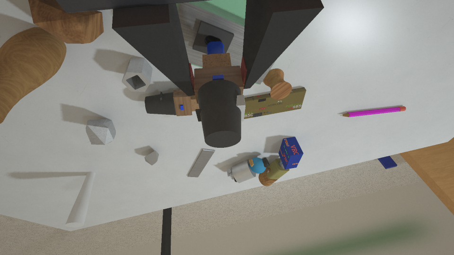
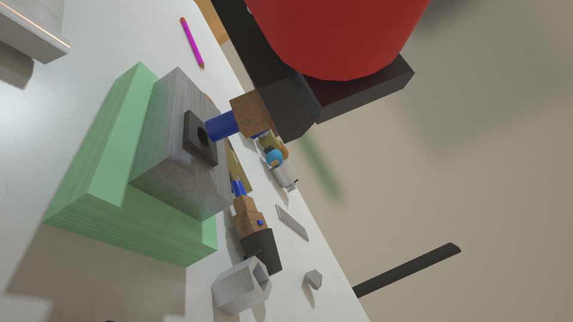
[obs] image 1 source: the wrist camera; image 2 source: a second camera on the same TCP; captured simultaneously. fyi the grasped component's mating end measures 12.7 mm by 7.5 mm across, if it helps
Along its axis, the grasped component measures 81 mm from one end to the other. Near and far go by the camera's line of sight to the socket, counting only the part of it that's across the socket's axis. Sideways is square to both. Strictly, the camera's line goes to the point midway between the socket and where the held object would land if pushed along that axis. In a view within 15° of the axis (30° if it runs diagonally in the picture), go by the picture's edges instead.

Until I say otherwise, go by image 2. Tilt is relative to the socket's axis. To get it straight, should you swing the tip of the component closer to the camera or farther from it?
farther
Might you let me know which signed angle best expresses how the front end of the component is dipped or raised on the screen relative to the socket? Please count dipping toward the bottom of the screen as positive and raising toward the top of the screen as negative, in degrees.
-9°
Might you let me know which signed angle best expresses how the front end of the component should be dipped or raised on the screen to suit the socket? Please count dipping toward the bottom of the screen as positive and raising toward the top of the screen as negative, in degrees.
+9°
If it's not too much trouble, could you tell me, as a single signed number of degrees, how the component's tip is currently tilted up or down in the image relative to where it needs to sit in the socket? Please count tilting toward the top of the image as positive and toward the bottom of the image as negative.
+9°
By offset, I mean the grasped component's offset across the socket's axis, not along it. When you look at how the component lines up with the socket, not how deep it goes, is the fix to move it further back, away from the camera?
No
